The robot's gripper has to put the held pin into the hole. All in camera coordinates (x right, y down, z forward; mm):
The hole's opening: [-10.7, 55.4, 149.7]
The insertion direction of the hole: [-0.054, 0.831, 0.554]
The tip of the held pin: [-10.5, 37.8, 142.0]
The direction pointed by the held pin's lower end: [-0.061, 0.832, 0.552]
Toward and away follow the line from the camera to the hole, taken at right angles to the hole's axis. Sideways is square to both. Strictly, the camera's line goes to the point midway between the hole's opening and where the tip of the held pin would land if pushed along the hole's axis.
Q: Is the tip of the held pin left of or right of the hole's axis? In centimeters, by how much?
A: 0.06 cm left

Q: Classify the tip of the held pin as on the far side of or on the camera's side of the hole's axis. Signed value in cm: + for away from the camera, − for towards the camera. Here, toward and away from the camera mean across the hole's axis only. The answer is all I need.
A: 0.34

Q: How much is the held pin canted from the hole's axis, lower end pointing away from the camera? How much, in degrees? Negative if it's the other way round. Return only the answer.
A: 0
